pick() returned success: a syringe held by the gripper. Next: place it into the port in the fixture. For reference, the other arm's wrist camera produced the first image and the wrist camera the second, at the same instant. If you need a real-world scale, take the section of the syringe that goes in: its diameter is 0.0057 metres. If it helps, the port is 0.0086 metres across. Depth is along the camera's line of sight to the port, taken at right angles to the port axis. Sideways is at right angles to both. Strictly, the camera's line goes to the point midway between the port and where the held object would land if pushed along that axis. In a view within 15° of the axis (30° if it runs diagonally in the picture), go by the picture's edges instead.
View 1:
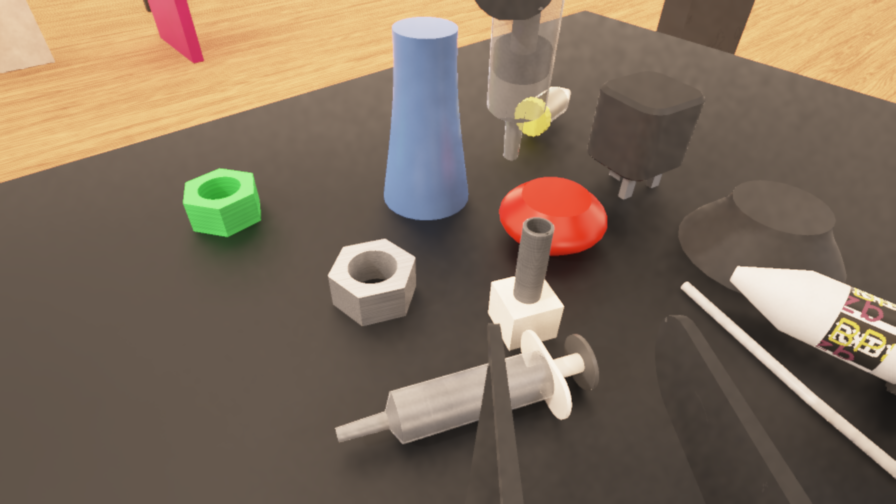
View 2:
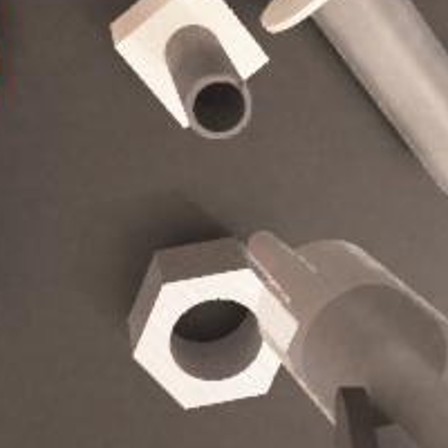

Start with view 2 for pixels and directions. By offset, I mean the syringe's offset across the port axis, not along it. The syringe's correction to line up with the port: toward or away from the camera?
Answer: Toward

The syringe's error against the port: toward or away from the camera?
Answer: Away

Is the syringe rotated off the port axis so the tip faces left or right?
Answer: left

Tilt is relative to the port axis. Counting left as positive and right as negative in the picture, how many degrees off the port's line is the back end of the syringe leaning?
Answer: -11.2°

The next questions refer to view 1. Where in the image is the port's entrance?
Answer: [538, 225]

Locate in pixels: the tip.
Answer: [510, 155]

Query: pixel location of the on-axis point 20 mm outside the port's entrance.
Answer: [547, 177]

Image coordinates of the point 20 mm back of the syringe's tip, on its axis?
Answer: [516, 102]

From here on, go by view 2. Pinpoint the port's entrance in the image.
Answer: [219, 107]

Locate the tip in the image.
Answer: [261, 245]

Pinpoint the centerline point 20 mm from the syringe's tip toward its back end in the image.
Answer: [321, 304]

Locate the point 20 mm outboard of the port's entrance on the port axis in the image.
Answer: [240, 149]

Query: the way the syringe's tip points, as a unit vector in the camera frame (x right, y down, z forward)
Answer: [-0.32, -0.37, 0.87]

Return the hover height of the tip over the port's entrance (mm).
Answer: 26.7

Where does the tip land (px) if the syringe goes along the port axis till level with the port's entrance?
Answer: [232, 177]

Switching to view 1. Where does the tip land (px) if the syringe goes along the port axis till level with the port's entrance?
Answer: [503, 221]

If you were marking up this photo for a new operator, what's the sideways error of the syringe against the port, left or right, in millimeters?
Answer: Left, 12.5 mm

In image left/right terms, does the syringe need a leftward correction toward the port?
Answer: No
